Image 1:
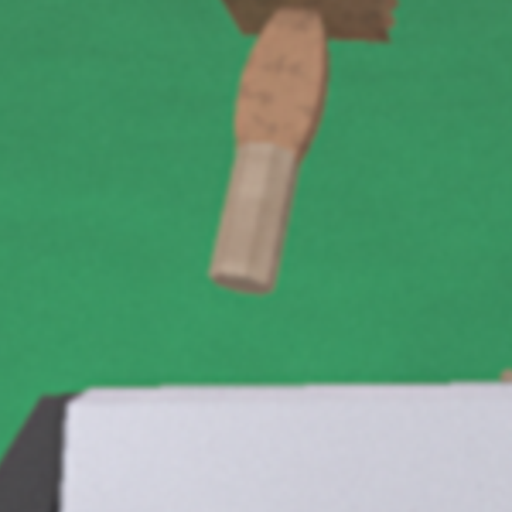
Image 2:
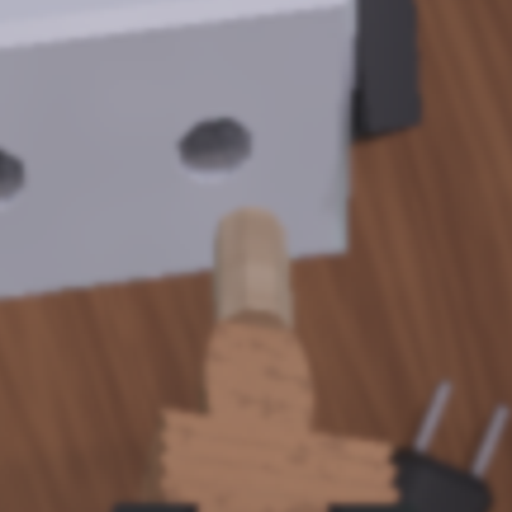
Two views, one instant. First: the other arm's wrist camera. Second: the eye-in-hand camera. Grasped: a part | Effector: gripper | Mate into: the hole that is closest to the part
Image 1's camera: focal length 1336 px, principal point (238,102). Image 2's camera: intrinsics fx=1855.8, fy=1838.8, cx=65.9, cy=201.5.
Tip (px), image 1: (241,284)
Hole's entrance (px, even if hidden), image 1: (244,418)
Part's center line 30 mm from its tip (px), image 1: (296,31)
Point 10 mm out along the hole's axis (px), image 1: (244,319)
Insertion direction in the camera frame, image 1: [-0.01, 0.92, -0.40]
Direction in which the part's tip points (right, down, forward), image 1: [-0.21, 0.90, -0.39]
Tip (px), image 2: (250,231)
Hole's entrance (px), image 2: (215,150)
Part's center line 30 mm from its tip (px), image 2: (257,461)
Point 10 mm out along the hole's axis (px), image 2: (237,208)
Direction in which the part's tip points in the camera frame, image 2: [0.06, -0.62, 0.79]
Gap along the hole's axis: 13.8 mm
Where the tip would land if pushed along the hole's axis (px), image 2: (219,149)
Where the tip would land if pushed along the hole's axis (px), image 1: (240,418)

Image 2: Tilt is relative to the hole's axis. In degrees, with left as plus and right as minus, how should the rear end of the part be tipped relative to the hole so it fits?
-12°

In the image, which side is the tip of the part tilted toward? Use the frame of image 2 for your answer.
Right

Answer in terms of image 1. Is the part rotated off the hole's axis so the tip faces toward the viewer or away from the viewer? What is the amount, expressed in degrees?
0°

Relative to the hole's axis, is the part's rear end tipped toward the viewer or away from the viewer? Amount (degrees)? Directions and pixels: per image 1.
0°
